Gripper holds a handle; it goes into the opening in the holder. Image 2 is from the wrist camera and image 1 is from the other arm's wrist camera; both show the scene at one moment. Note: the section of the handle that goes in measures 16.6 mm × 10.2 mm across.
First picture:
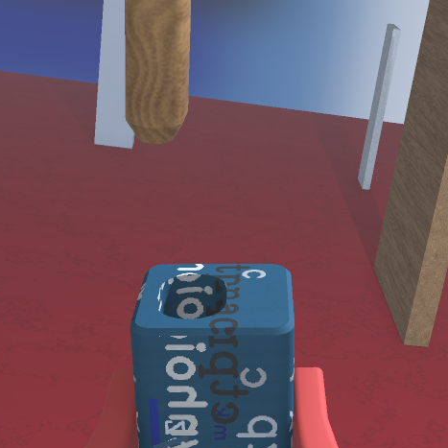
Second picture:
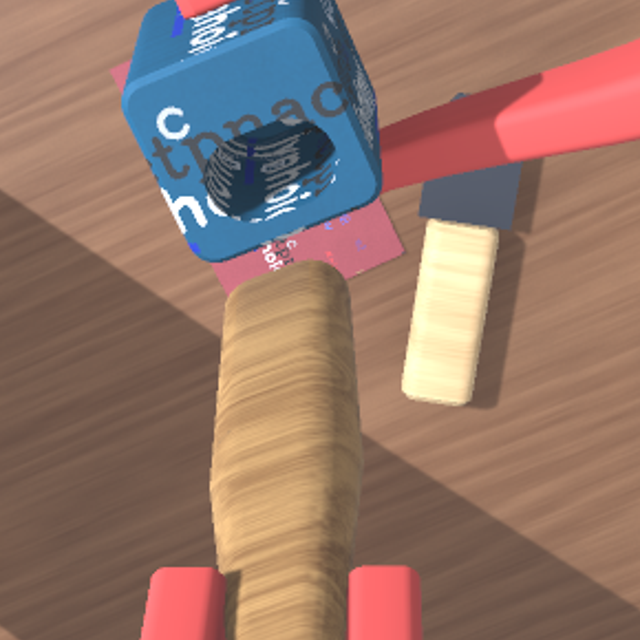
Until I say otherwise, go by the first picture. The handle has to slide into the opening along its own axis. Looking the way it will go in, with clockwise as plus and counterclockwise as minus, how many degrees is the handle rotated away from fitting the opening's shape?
+2°
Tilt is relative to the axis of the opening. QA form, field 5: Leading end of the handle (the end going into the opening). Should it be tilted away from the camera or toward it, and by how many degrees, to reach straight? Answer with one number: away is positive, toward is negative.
-3°
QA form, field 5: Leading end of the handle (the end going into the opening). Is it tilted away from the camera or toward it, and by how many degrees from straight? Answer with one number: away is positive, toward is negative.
3°
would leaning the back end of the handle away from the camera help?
yes
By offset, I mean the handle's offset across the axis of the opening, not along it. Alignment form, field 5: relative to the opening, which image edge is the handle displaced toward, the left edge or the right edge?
Left edge
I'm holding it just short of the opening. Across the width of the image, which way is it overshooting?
To the left.
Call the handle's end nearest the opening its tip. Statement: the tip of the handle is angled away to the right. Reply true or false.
false
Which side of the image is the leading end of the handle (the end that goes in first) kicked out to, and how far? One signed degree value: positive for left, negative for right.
3°
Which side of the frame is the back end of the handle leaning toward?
Right
